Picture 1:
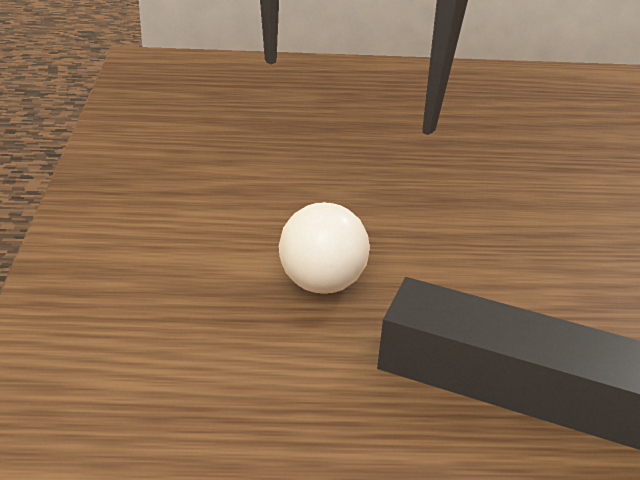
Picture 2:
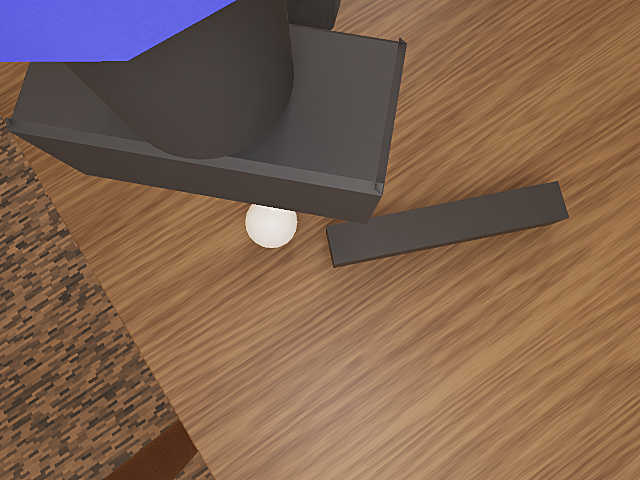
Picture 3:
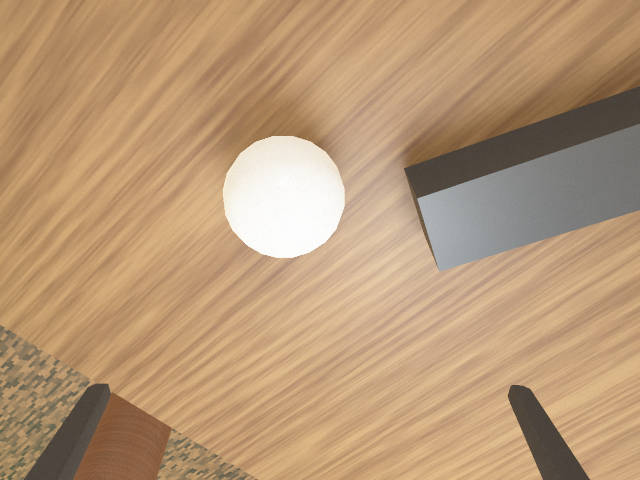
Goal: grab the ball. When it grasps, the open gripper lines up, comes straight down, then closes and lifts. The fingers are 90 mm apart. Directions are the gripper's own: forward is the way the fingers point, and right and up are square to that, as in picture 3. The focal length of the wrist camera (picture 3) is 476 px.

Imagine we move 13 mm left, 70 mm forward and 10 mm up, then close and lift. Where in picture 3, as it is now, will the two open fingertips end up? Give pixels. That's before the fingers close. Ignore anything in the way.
[142, 211] and [405, 214]

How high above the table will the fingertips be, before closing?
45 mm

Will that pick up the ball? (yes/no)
no

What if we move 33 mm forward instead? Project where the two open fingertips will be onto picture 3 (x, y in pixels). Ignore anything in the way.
[153, 299] and [468, 302]

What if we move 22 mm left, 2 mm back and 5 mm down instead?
[14, 413] and [413, 414]
